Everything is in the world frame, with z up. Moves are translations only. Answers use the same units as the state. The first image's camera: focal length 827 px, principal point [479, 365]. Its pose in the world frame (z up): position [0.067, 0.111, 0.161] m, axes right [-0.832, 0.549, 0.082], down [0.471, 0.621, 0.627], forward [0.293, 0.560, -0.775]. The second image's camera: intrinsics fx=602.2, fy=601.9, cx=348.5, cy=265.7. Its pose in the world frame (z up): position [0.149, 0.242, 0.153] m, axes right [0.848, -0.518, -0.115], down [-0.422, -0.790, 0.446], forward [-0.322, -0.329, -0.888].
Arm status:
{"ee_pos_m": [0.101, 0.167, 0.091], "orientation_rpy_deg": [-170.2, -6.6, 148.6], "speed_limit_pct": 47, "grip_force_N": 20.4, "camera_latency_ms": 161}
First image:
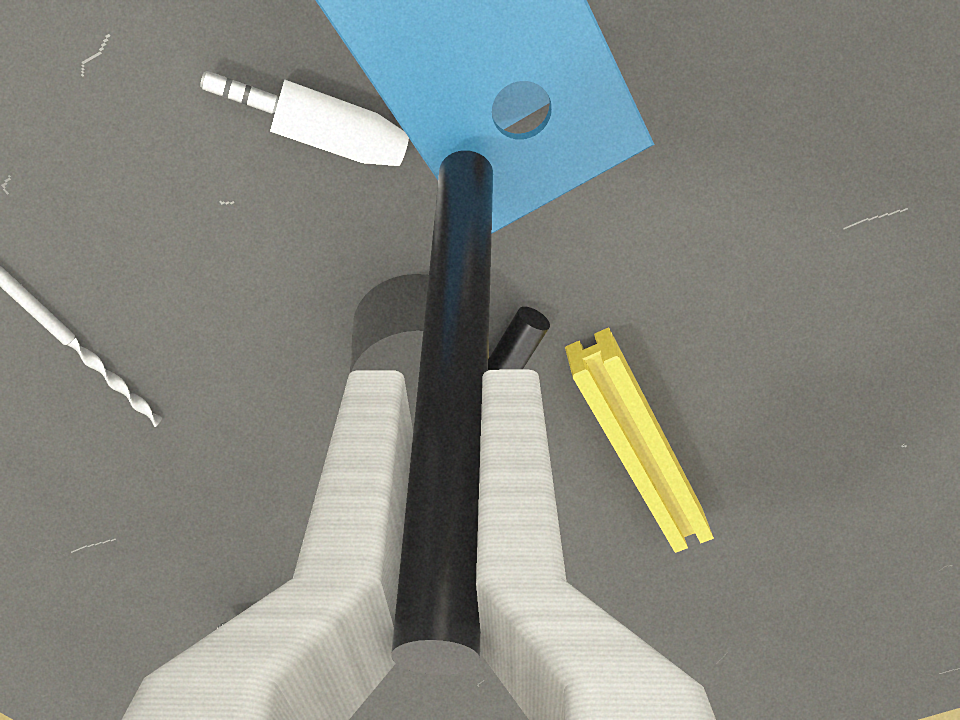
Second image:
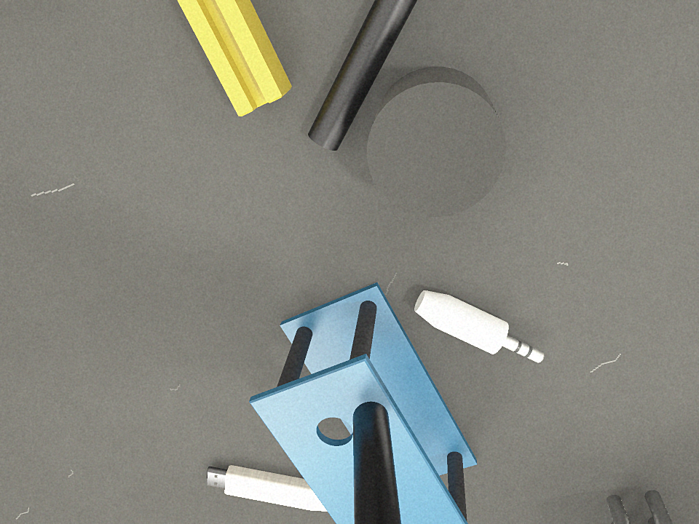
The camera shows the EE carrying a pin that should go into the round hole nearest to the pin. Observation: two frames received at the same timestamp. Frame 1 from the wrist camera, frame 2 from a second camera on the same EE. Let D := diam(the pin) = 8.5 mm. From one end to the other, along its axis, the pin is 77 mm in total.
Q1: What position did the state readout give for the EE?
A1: [0.101, 0.167, 0.091]

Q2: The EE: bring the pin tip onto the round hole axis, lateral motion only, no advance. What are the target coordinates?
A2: [0.089, 0.165, 0.091]

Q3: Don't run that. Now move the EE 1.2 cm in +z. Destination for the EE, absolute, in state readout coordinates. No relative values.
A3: [0.101, 0.167, 0.103]
